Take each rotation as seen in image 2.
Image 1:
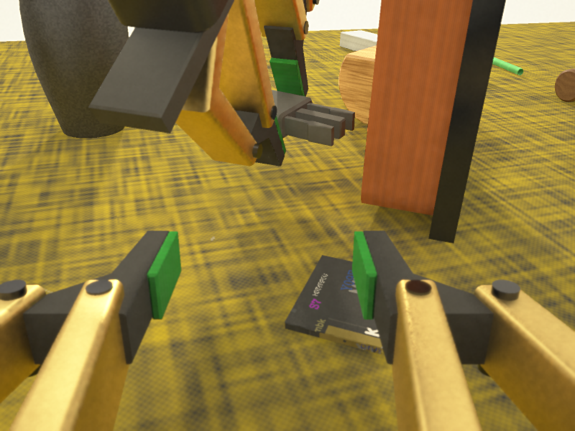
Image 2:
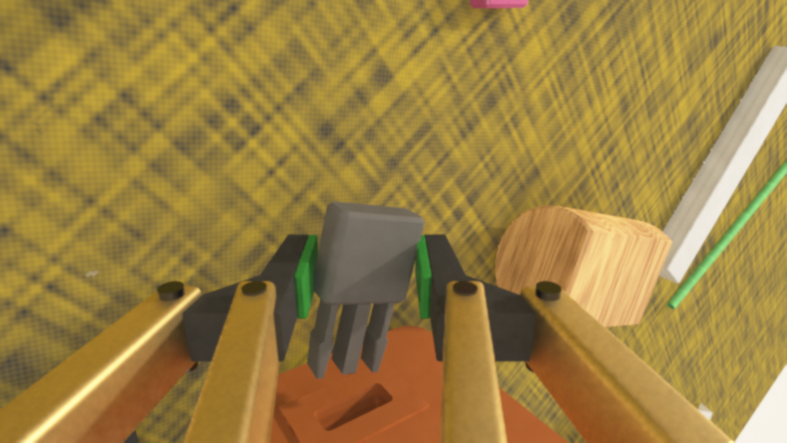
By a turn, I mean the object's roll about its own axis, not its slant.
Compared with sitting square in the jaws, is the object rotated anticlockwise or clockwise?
anticlockwise
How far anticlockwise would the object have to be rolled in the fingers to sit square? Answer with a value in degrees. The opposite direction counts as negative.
-29
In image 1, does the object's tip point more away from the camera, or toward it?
toward
